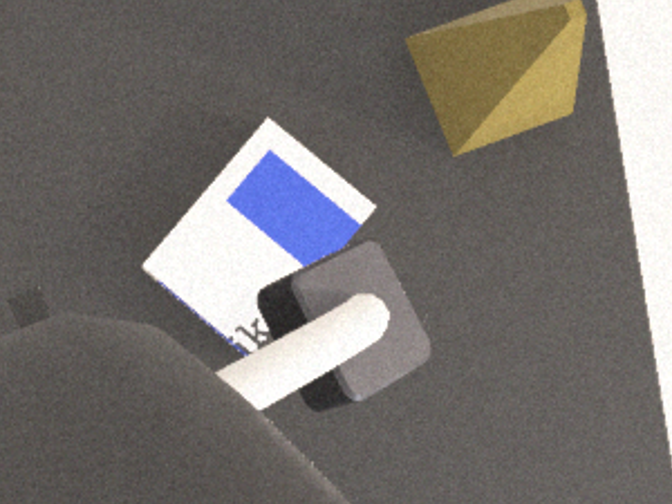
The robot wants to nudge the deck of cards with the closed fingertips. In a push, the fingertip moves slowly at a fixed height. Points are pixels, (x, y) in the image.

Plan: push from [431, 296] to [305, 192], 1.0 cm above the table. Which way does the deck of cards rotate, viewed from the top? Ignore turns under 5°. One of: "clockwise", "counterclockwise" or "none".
counterclockwise
